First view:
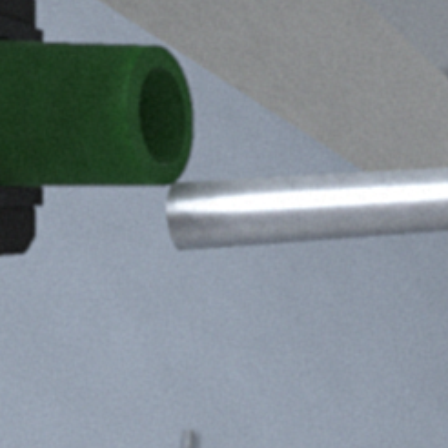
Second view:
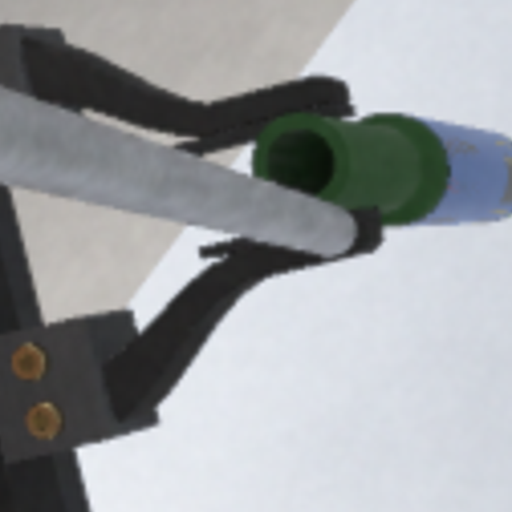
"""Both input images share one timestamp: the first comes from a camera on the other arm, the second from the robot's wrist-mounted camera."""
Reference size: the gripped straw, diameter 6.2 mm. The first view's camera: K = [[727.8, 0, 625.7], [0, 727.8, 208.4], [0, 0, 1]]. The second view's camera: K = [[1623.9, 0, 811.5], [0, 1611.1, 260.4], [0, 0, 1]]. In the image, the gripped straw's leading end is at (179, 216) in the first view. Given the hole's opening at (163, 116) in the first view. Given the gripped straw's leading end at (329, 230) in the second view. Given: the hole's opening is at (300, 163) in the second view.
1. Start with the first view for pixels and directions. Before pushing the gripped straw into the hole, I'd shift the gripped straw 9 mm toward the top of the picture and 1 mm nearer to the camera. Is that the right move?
Not yet. Tilt the gripped straw's tail end 3° toward the bottom of the picture and 6° nearer to the camera, pivoting on its tip. Then make that move, and slide it straight in.
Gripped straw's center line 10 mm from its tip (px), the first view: (298, 209)
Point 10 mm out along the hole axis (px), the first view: (284, 117)
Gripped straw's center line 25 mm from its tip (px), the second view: (272, 213)
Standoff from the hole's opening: 0 mm
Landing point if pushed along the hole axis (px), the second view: (330, 230)
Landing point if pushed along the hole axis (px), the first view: (173, 216)

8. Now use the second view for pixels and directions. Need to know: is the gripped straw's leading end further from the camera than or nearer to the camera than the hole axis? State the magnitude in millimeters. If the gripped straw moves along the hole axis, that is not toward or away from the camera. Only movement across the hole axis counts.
4 mm nearer

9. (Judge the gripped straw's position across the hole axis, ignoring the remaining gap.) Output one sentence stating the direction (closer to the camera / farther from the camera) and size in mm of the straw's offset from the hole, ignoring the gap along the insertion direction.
The straw is 4 mm closer to the camera.
